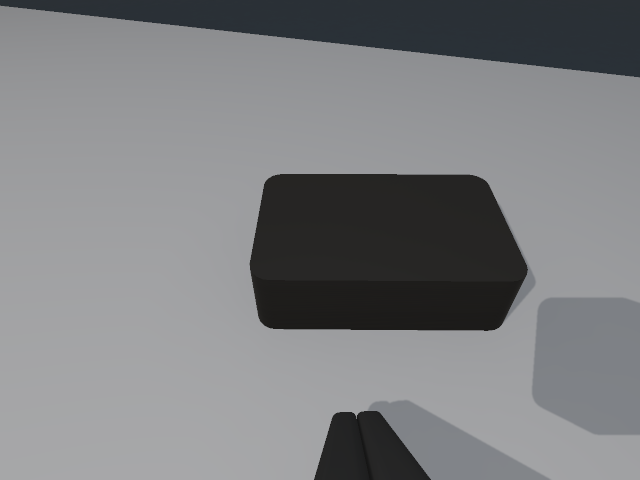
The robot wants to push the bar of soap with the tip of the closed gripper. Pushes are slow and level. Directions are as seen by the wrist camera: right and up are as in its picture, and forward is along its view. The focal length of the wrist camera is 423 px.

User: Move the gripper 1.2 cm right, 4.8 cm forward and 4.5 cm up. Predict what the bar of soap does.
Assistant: It slides along with almost no turn.

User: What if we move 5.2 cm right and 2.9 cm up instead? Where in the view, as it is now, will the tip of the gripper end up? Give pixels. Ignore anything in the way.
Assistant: (572, 306)

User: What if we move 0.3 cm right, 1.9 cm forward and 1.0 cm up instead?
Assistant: (363, 362)

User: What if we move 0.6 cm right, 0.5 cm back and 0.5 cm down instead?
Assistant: (384, 455)
